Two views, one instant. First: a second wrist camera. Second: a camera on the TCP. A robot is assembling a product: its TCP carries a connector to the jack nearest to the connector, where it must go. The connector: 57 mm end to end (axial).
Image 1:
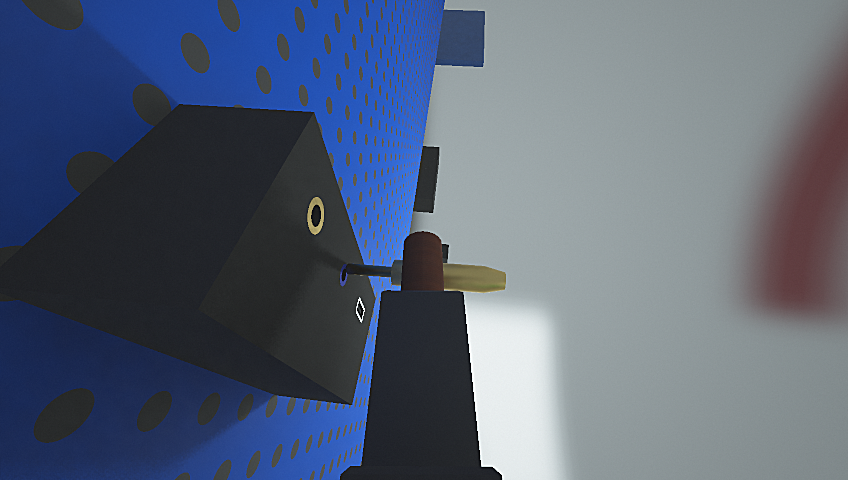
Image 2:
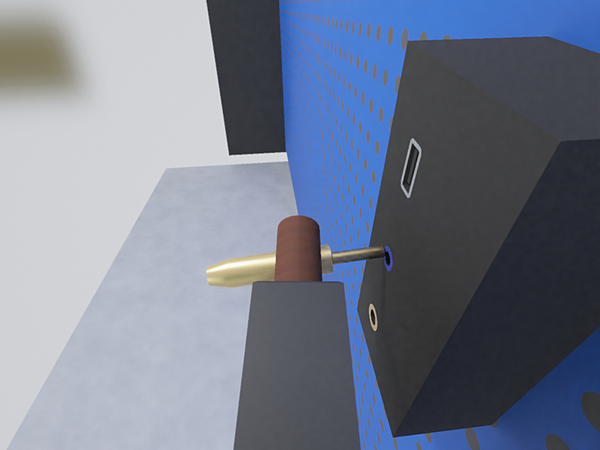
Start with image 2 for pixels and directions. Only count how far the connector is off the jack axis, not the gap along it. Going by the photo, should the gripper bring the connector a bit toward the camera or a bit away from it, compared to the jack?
A bit toward the camera, 1.6 mm.
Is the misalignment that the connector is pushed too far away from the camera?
Yes
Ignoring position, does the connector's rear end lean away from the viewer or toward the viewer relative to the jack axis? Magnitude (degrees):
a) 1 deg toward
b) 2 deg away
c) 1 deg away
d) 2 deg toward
b
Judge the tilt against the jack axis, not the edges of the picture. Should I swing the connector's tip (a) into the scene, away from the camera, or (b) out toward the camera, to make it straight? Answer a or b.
a
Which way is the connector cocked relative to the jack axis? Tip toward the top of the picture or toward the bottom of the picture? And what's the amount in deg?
Up, 3 deg
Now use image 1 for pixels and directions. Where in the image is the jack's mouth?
[343, 275]
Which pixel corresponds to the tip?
[346, 268]
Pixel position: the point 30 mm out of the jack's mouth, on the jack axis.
[425, 282]
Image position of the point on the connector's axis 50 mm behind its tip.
[483, 279]
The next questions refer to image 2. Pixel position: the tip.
[384, 250]
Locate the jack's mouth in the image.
[387, 258]
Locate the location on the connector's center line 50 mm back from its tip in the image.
[231, 273]
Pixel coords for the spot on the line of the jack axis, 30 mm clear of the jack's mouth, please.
[294, 266]
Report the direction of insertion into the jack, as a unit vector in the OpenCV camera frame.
[0.99, -0.07, 0.08]
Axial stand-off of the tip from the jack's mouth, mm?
0.2 mm
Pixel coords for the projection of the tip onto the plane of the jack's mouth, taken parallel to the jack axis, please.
[385, 250]
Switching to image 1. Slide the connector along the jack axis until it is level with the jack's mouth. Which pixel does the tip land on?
[346, 268]
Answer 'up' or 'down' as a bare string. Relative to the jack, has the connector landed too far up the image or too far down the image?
up
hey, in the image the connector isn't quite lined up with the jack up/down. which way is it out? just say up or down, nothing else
up
